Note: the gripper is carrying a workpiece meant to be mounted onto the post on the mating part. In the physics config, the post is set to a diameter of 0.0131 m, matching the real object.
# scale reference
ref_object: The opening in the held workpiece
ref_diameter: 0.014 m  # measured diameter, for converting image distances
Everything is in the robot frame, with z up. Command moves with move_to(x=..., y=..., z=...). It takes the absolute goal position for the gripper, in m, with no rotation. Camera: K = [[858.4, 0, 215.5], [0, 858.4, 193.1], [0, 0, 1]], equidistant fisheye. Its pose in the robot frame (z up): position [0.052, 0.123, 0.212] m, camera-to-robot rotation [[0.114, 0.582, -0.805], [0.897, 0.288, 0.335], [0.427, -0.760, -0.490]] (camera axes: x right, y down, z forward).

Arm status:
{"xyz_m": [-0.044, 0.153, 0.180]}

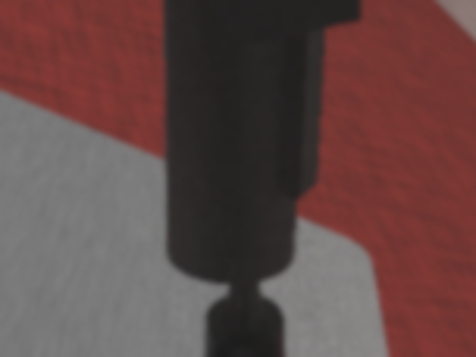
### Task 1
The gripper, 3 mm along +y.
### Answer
move_to(x=-0.044, y=0.156, z=0.180)
